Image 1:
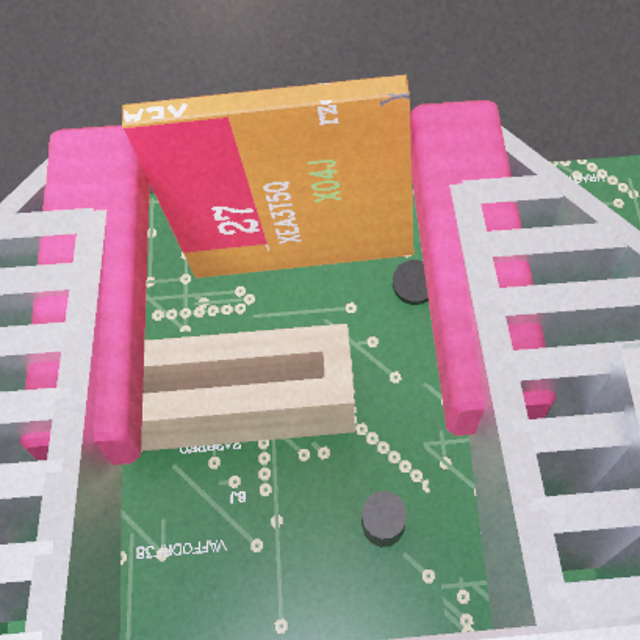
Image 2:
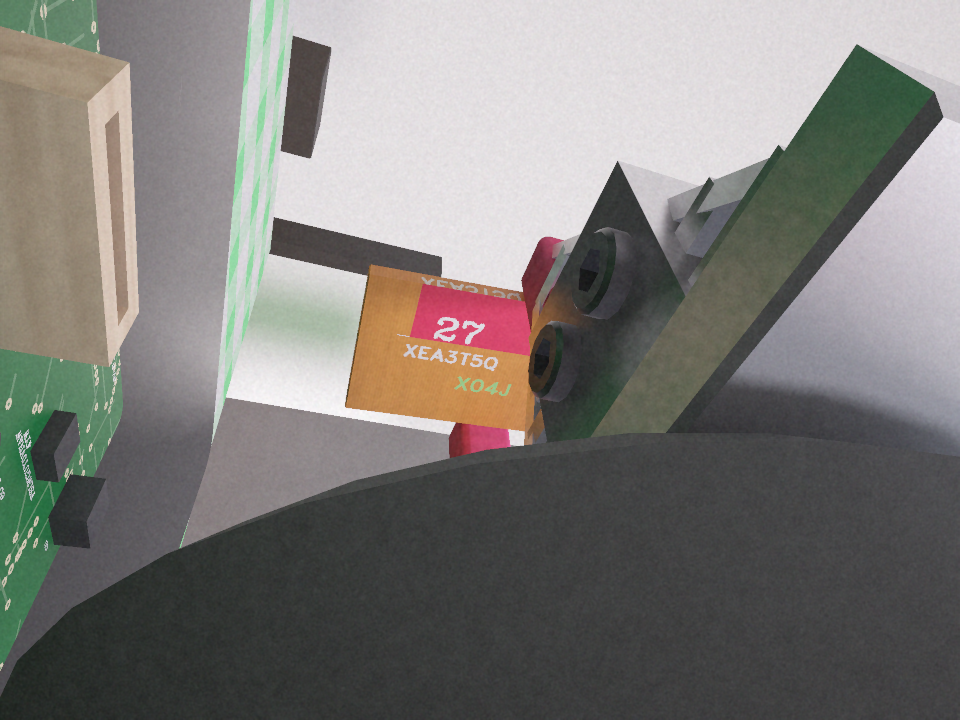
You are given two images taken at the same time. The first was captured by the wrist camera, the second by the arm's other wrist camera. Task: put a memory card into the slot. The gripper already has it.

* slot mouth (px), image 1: [227, 372]
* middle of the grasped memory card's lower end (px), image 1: [303, 258]
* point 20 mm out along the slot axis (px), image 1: [207, 316]
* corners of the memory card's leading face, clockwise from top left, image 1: [195, 261], [411, 238], [413, 255], [195, 278]
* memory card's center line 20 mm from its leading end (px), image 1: [282, 169]
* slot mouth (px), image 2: [118, 228]
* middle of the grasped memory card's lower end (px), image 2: [355, 341]
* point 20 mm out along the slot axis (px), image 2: [304, 269]
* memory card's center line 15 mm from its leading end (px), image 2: [463, 358]
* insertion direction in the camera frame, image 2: [-0.95, -0.19, -0.25]
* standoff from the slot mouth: 28 mm
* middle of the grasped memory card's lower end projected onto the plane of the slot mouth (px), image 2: [130, 297]
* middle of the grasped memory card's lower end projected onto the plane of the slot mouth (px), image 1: [314, 347]
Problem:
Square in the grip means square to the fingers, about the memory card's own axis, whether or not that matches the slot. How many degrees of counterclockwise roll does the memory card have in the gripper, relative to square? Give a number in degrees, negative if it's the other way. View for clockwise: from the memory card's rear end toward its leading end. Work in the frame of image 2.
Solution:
0
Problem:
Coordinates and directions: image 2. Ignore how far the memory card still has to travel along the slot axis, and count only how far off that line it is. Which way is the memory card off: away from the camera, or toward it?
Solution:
away
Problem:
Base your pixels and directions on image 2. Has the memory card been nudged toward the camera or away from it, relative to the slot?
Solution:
Away from it
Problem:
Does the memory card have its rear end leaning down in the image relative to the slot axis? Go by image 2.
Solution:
no
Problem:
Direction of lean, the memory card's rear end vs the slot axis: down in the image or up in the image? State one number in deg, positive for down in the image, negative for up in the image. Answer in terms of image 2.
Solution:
-3
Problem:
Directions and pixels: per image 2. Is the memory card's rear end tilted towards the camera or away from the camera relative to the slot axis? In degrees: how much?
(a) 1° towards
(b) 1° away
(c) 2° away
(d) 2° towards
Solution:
d
